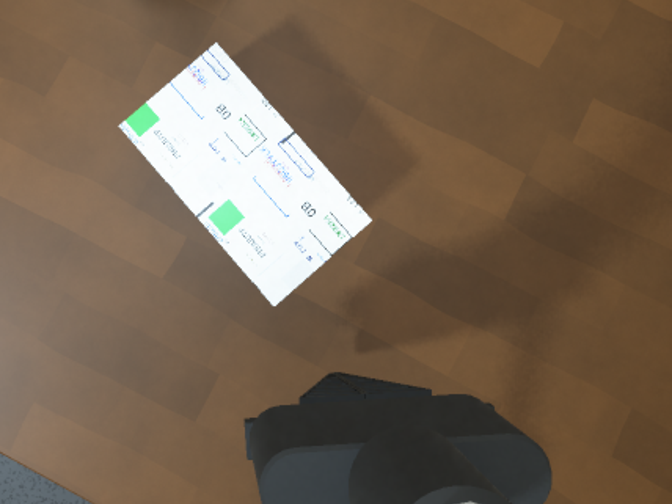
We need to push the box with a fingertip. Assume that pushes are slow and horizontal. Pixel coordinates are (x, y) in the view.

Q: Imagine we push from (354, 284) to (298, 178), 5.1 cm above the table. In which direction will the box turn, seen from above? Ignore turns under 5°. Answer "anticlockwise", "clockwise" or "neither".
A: anticlockwise
